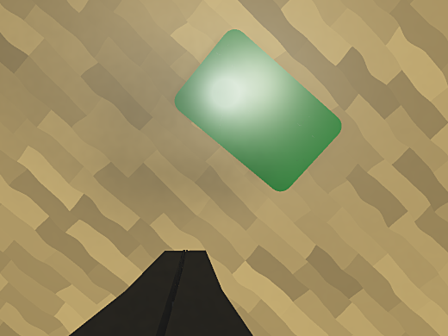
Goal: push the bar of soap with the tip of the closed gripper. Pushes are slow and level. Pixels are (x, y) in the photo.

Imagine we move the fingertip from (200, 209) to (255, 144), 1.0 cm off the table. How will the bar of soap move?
It slides, and turns counterclockwise by about 20° (seen from above).
